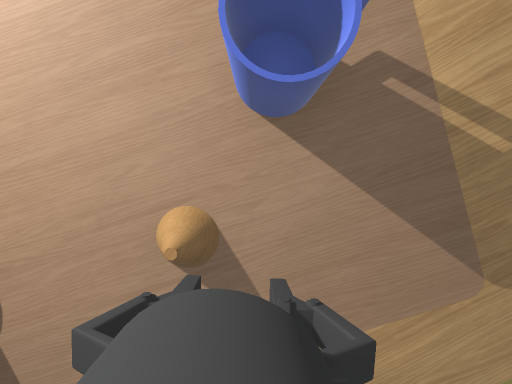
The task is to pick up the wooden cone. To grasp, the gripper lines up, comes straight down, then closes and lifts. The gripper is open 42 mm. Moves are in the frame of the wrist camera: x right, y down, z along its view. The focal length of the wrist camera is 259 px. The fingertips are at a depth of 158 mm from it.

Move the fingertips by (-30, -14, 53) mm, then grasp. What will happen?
A finger hits the wooden cone on the way in.
